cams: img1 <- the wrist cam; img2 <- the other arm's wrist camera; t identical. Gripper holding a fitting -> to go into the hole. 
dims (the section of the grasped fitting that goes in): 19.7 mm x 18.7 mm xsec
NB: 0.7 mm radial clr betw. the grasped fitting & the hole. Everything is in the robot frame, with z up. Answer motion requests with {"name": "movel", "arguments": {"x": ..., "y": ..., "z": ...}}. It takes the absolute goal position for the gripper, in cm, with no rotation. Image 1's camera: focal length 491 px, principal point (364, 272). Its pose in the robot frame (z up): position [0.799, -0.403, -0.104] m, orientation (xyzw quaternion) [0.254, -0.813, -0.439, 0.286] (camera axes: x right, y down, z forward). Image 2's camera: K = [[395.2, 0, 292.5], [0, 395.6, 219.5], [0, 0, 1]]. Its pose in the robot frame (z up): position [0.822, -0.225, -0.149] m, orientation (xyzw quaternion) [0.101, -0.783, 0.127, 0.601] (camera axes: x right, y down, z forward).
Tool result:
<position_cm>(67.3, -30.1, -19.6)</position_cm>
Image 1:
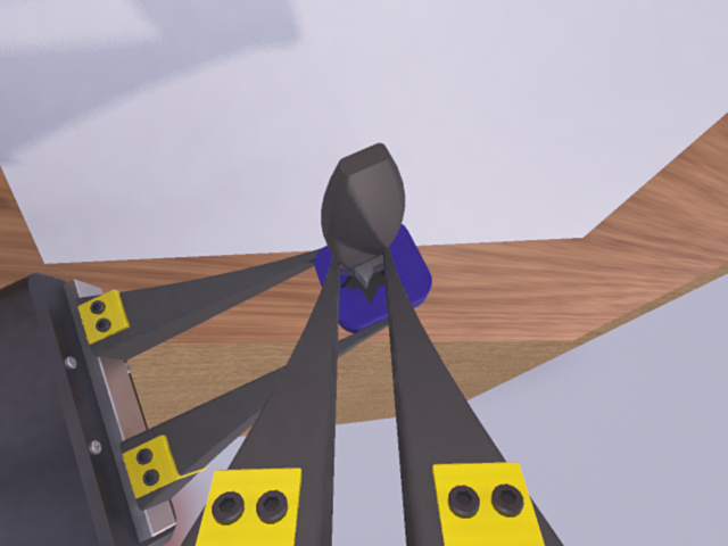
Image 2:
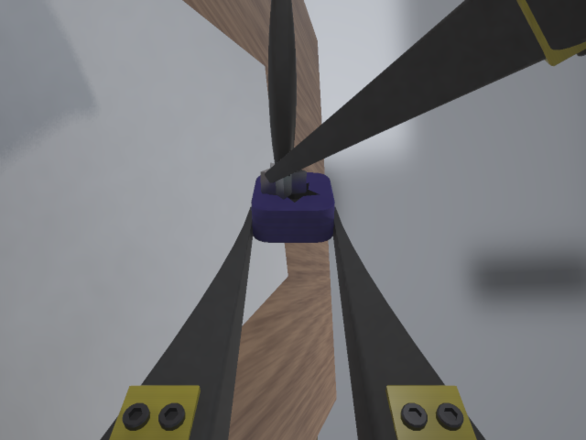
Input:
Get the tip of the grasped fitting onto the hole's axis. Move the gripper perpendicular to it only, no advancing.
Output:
{"name": "movel", "arguments": {"x": 67.2, "y": -30.1, "z": -19.1}}
